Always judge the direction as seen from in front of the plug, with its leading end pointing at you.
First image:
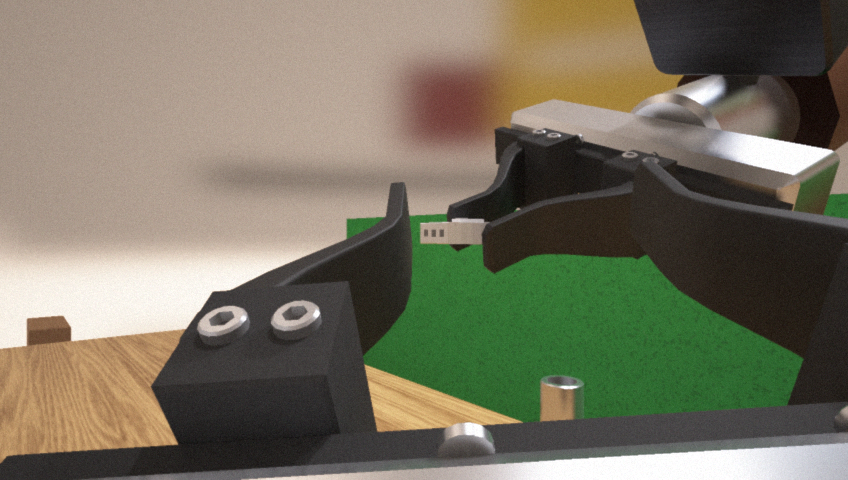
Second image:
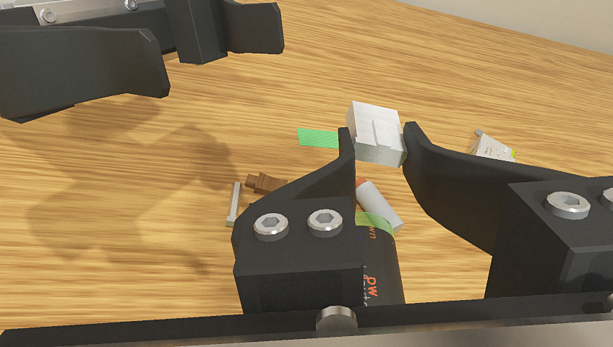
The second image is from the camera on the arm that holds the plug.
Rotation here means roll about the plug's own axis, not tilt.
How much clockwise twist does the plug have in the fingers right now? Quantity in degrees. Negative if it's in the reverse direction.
-20.2
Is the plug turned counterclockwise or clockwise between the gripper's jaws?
Counterclockwise
